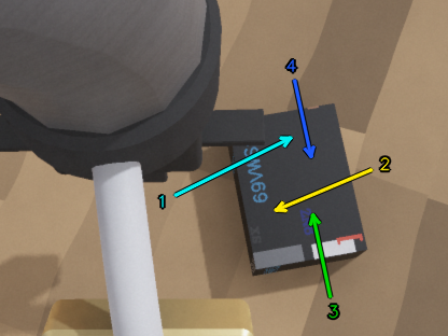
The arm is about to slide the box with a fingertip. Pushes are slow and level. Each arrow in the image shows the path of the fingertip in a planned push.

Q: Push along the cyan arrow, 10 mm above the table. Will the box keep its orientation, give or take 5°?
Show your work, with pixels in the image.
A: The push goes from (175, 195) to (290, 138).
In the image, it goes mostly right.
The center of mass is at (293, 190).
The push's line passes above the center of mass.
Pushing right, above the center of mass, turns it clockwise.
Answer: No.
